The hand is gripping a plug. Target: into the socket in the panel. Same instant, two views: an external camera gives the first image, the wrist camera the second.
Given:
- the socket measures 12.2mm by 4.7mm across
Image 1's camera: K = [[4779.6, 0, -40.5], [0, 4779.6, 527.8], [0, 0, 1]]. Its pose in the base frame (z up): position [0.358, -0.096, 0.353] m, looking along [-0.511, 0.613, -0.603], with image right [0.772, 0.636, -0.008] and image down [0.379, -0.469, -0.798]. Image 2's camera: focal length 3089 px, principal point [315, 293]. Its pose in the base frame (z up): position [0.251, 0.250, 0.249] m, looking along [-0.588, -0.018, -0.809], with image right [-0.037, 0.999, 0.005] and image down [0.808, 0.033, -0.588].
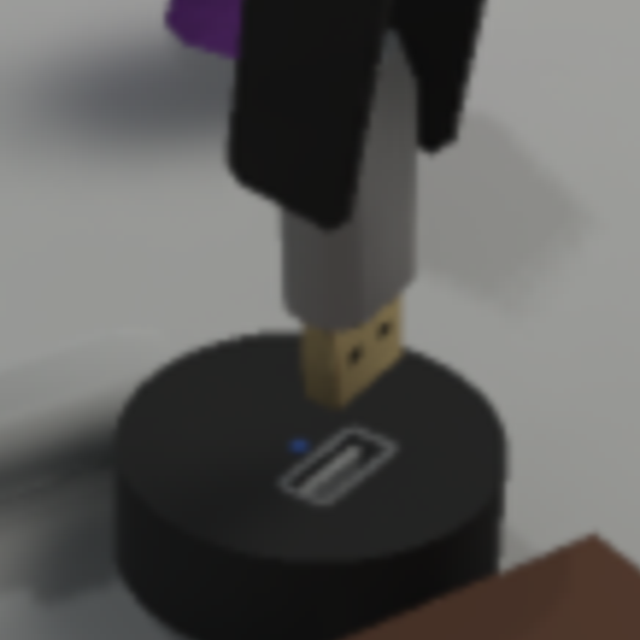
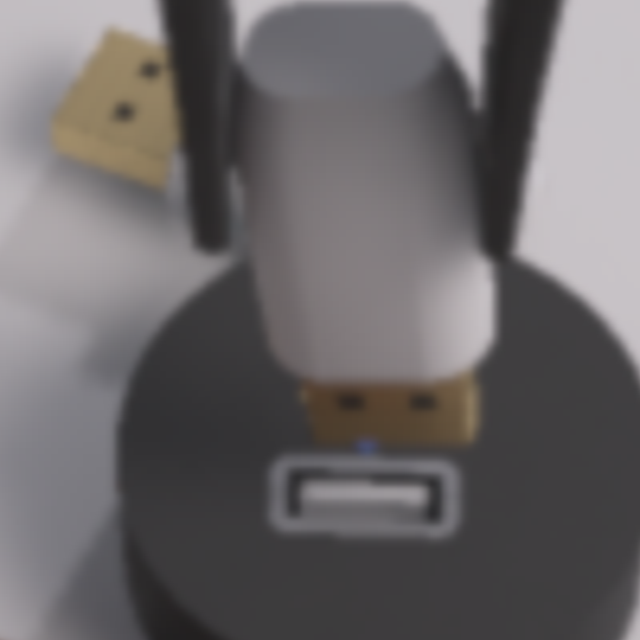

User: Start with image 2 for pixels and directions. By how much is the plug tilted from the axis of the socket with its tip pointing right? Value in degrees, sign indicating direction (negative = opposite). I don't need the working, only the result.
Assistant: 6
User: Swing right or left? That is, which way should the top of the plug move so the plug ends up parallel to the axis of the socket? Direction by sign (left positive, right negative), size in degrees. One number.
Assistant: -6
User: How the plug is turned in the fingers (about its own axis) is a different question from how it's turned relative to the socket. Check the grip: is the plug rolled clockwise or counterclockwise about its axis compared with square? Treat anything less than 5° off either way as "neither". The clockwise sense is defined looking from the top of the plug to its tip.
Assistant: neither
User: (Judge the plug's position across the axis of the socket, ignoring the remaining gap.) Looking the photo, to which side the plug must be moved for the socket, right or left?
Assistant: Left
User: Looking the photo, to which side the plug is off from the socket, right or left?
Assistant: Right
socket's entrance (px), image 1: [337, 466]
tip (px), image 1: [354, 375]
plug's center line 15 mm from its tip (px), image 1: [350, 265]
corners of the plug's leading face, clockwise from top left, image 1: [303, 397], [371, 338], [404, 354], [336, 413]
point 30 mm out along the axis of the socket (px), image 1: [349, 234]
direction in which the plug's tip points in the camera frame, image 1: [0.08, 0.74, 0.66]
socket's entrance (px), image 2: [364, 496]
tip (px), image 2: [394, 420]
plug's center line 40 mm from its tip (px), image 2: [344, 69]
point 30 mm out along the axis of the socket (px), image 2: [372, 264]
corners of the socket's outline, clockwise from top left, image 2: [286, 467], [444, 473], [443, 525], [283, 519]
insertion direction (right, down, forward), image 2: [-0.01, 0.59, 0.81]
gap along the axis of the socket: 11 mm
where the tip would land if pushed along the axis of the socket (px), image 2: [391, 498]
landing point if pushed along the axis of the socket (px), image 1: [349, 457]
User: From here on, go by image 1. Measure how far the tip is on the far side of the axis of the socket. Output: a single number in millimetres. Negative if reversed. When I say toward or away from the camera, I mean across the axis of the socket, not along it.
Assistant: 2
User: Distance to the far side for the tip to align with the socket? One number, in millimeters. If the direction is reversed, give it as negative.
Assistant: -2
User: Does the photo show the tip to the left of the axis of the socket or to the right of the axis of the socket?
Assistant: right
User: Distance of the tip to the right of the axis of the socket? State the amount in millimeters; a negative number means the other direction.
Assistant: 1
